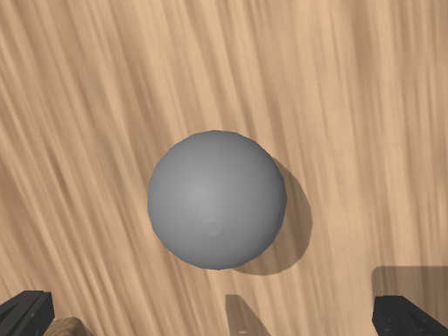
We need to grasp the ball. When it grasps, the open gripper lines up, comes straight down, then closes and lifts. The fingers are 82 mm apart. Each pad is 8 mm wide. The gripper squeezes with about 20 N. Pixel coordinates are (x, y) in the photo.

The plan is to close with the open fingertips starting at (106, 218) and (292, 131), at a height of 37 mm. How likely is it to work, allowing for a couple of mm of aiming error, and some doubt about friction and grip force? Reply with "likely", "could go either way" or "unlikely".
could go either way
